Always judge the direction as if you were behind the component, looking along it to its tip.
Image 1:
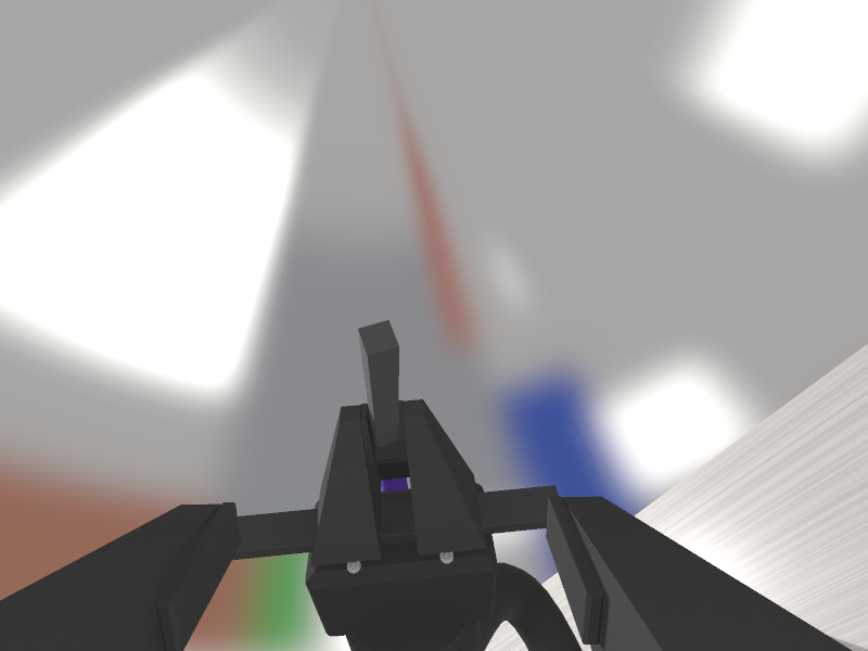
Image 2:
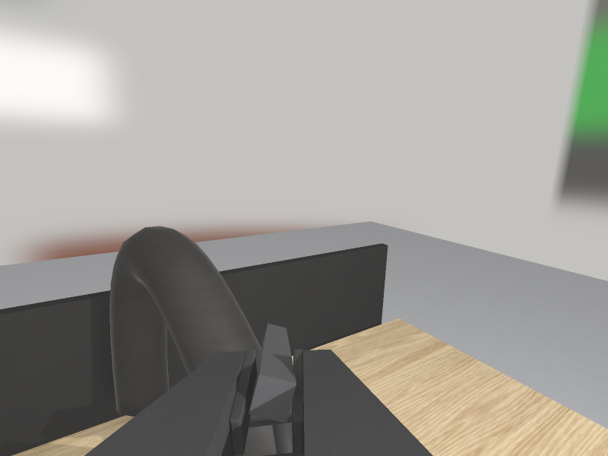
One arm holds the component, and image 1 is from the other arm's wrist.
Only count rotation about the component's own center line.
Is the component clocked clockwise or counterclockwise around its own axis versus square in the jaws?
clockwise

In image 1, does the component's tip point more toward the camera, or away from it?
toward
